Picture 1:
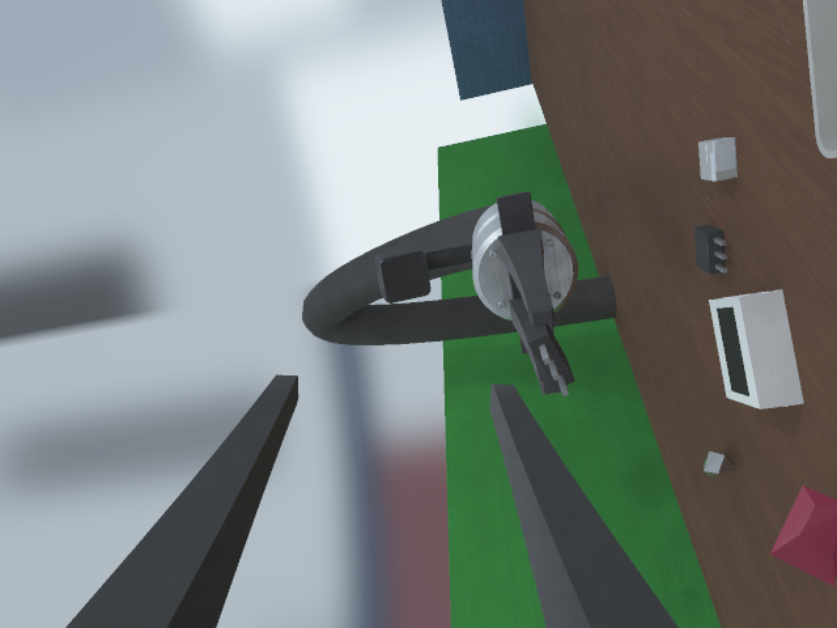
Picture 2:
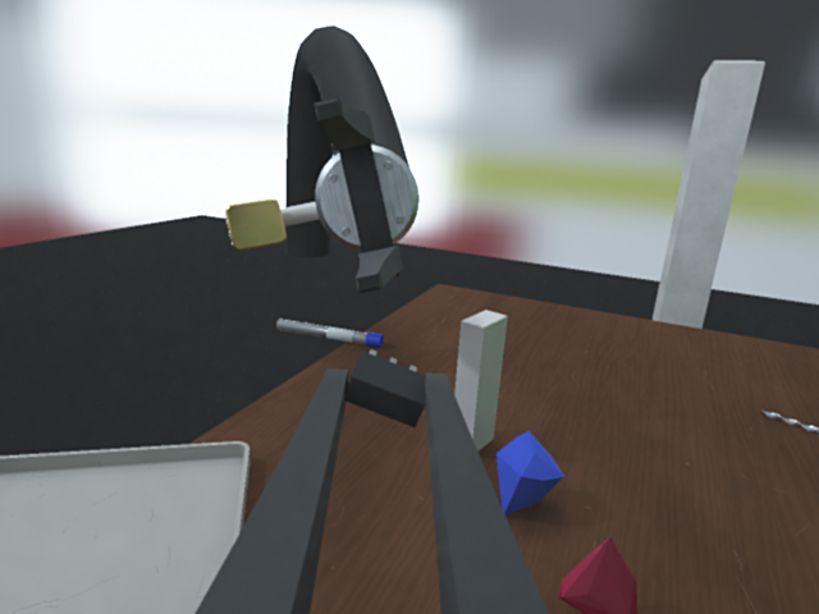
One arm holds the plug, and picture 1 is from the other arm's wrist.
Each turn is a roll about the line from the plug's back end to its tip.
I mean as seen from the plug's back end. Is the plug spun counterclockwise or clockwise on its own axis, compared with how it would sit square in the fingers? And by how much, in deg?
Clockwise, 19°
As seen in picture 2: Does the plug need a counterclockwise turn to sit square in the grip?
Yes
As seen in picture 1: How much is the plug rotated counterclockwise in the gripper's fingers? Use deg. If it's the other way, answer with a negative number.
19
